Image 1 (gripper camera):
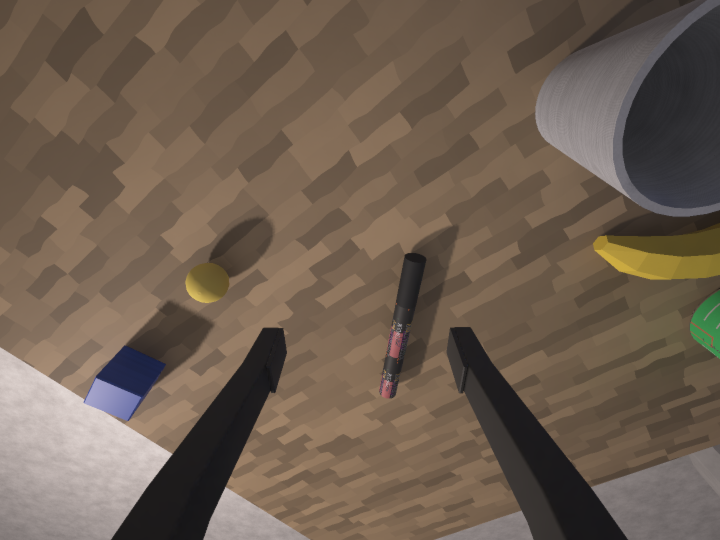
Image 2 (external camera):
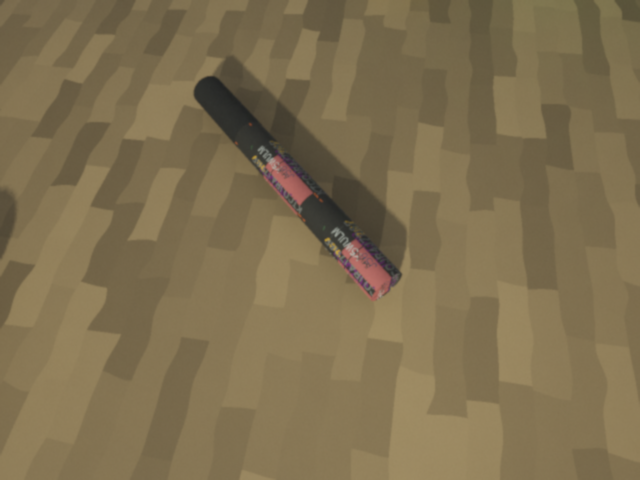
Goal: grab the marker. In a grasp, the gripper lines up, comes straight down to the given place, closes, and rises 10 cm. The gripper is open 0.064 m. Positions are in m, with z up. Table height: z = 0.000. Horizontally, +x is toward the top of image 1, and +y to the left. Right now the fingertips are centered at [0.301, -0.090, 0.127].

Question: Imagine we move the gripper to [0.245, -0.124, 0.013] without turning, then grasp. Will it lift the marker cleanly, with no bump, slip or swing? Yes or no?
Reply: No
